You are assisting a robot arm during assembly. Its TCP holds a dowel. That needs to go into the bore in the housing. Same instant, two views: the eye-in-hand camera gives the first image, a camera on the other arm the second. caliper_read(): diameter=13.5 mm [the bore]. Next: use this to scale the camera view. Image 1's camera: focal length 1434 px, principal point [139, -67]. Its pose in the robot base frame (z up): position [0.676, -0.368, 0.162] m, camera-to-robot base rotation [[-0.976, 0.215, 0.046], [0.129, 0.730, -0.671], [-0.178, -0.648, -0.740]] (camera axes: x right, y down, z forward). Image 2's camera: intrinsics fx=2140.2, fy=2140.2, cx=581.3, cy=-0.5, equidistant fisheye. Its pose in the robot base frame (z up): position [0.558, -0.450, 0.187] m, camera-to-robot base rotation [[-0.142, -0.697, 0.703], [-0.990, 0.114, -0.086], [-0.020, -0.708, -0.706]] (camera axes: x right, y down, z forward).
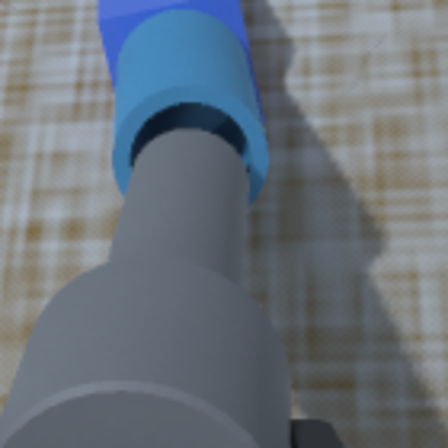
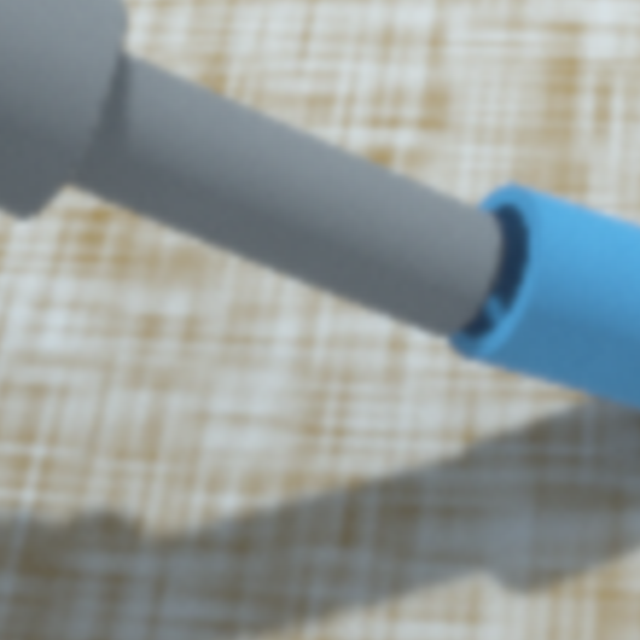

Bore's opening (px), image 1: [190, 159]
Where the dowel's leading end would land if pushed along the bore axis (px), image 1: [190, 178]
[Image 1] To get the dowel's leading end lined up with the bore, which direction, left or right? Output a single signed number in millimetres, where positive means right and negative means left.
0.2
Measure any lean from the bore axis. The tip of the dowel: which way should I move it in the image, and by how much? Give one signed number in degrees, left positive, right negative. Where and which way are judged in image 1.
6°
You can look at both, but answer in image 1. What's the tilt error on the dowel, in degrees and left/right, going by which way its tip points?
6° right
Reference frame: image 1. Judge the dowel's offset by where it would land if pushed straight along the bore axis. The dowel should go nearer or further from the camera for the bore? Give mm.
Nearer, 2.3 mm.
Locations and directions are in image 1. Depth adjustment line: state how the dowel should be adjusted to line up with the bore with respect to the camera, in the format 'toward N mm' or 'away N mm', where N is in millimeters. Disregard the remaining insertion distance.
toward 2.3 mm
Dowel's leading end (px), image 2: [470, 278]
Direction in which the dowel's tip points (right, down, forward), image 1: [0.10, -0.21, 0.97]
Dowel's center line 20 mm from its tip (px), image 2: [289, 202]
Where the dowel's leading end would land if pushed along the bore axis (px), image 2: [476, 280]
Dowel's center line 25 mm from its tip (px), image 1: [172, 282]
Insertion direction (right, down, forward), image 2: [0.81, 0.32, 0.48]
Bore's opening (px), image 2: [489, 271]
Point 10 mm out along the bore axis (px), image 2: [400, 242]
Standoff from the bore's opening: 0.7 mm
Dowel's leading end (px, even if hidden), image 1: [190, 181]
